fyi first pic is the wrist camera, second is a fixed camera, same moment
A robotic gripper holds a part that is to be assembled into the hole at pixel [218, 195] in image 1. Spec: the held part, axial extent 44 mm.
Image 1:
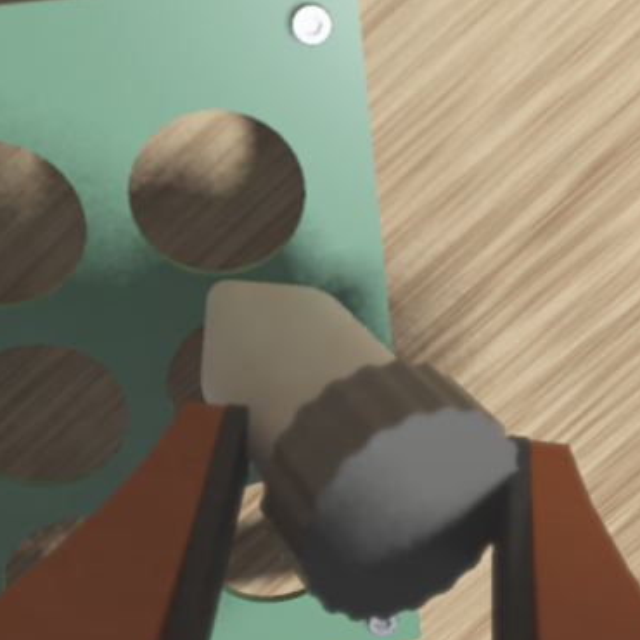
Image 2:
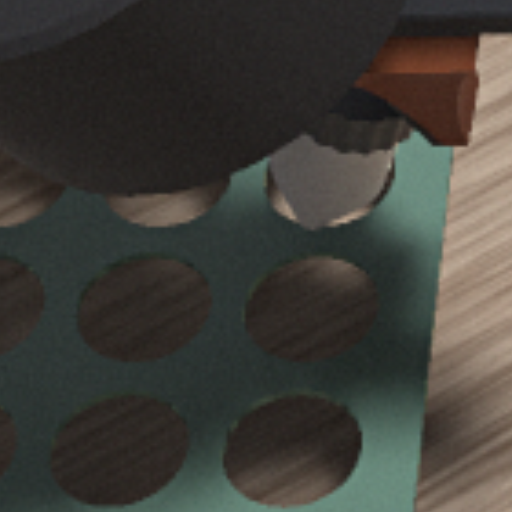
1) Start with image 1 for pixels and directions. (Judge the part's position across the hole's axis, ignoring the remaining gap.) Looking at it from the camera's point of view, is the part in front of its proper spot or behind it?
behind
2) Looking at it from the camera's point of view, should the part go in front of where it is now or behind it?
front
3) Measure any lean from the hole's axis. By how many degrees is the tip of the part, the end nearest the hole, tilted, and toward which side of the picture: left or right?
19° to the left
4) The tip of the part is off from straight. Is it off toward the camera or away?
toward
